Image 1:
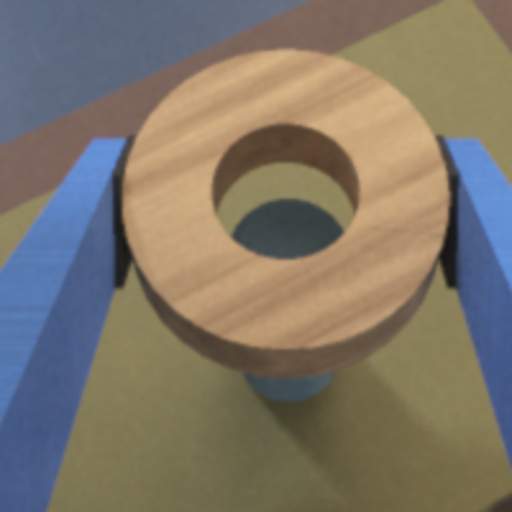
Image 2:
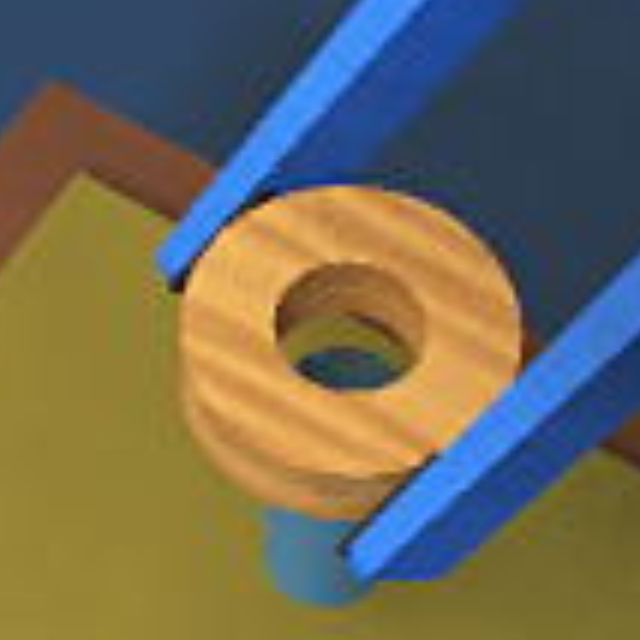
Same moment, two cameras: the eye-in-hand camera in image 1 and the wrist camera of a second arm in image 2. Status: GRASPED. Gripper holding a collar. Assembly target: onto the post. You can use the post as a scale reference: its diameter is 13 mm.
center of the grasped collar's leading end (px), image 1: (285, 226)
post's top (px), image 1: (288, 250)
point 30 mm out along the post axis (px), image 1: (289, 116)
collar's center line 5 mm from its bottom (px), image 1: (285, 206)
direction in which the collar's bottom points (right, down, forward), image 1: [0.00, 0.56, 0.83]
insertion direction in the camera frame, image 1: [0.00, 0.55, 0.83]
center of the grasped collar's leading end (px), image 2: (344, 376)
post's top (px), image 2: (345, 396)
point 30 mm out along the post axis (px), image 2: (368, 222)
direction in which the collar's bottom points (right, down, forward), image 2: [0.00, 0.54, 0.84]
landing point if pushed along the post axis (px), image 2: (341, 401)
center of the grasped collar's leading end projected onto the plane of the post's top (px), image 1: (285, 244)

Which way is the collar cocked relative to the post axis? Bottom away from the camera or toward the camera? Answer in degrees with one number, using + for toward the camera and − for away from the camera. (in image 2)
0.0

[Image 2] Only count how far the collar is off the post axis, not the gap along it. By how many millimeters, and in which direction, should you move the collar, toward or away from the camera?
0.6 mm away from the camera

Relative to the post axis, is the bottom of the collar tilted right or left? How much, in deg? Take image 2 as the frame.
0.0 degrees

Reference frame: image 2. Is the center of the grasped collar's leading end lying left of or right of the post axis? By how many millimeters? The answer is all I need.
left, 0.3 mm
